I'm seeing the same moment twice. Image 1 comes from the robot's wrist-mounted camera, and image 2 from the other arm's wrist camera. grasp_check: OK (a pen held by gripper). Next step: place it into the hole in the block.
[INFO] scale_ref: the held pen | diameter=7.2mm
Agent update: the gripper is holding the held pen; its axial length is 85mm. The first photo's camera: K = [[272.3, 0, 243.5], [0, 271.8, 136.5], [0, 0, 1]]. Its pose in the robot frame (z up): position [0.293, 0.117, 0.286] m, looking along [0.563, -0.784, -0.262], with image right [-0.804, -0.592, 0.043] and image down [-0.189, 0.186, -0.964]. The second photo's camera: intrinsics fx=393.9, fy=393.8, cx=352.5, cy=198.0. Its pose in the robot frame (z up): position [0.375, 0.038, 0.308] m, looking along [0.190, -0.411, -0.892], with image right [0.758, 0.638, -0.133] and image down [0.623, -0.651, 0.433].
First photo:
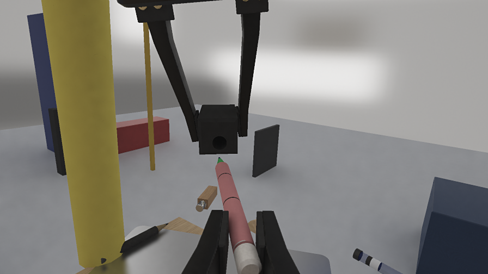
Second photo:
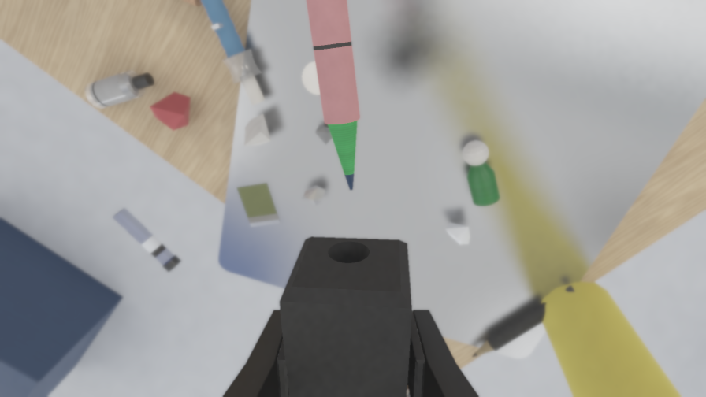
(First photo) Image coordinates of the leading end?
(219, 157)
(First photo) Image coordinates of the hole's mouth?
(219, 143)
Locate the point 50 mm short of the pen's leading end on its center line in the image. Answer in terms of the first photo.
(231, 204)
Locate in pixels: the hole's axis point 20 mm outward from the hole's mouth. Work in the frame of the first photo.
(219, 155)
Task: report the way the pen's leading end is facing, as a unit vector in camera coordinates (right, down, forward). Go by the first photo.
[-0.19, -0.30, 0.93]
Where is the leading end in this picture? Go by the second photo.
(351, 189)
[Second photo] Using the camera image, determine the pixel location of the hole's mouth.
(348, 251)
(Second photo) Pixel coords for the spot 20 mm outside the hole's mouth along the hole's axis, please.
(347, 162)
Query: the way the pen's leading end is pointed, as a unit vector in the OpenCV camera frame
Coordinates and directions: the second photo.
[0.12, 0.92, 0.38]
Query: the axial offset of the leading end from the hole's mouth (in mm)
12.6 mm
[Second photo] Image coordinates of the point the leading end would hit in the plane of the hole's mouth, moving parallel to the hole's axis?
(351, 241)
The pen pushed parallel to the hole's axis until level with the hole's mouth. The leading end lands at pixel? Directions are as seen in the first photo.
(219, 149)
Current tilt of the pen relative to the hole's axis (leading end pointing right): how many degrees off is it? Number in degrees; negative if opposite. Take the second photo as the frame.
6
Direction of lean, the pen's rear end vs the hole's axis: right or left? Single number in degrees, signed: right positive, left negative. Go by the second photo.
-6
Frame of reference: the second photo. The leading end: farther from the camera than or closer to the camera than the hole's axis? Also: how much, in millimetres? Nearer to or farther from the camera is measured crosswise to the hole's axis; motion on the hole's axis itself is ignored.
Farther, 4.4 mm
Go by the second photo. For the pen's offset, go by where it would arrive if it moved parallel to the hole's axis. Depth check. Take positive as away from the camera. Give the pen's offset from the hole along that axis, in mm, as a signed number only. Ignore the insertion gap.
+4.4
